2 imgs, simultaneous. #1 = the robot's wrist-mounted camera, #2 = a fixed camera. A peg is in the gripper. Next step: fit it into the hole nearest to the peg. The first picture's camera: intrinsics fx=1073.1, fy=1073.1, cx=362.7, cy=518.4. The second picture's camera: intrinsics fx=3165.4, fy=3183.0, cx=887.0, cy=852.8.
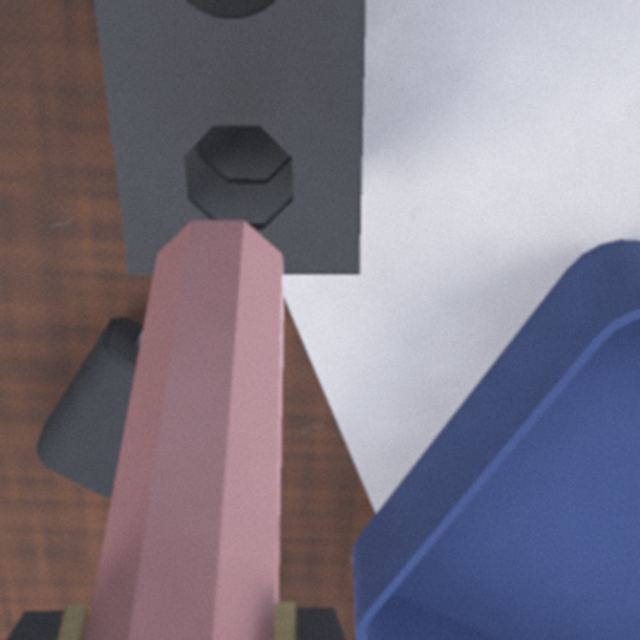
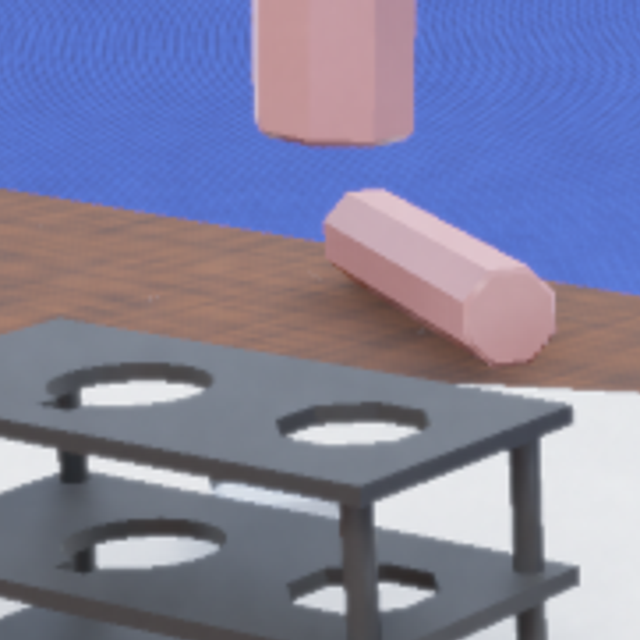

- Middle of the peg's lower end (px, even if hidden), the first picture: [222, 273]
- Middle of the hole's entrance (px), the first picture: [239, 179]
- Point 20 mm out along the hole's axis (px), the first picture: [234, 218]
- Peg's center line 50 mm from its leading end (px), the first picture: [204, 454]
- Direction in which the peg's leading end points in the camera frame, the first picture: [-0.04, -0.69, 0.73]
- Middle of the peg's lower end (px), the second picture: [333, 132]
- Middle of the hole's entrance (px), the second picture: [353, 422]
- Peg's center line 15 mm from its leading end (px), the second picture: [333, 24]
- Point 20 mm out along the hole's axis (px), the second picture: [345, 288]
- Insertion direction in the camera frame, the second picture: [-0.01, 0.92, 0.39]
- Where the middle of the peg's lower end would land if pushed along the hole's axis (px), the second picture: [351, 424]
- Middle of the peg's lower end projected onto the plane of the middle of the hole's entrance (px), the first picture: [234, 181]
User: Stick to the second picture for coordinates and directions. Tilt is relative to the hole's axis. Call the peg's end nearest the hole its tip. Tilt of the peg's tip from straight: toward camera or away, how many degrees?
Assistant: Away, 3°
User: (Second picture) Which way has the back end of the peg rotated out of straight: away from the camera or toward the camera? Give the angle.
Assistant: Toward the camera, 3°
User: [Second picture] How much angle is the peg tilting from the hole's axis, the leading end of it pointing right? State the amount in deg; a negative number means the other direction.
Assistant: -4
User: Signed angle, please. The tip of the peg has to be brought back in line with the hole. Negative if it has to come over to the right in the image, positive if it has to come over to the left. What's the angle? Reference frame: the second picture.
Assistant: -4°
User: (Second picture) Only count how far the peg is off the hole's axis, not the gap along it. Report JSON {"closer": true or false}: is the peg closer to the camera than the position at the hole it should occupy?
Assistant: {"closer": true}
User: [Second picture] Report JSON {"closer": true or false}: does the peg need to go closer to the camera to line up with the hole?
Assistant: {"closer": false}
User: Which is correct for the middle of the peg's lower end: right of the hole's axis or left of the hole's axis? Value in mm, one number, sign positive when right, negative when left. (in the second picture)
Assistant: -0.3
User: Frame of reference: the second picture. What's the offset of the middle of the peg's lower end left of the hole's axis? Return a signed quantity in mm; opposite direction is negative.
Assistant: 0.3
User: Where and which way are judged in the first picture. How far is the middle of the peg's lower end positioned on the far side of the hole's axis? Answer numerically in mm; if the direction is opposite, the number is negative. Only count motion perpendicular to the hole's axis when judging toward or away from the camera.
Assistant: 0.6
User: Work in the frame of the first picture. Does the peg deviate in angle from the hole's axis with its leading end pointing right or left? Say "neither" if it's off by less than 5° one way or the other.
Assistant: neither
